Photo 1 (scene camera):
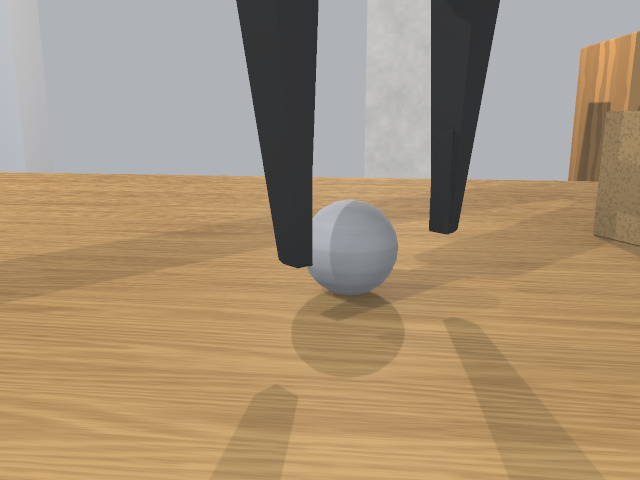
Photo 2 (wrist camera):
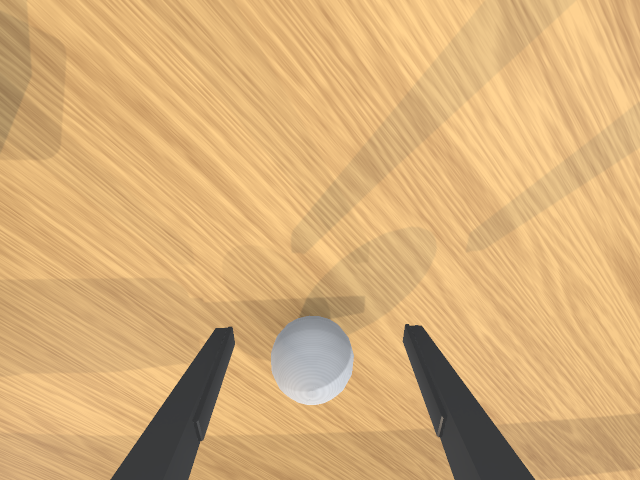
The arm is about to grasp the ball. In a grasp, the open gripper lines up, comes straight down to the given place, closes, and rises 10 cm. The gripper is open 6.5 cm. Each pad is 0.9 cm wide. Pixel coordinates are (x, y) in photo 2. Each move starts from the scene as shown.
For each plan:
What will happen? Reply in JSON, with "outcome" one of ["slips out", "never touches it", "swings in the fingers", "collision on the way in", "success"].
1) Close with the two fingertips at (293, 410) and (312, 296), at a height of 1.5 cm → {"outcome": "success"}
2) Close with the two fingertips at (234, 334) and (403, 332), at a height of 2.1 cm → {"outcome": "slips out"}
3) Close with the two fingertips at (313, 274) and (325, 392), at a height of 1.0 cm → {"outcome": "success"}
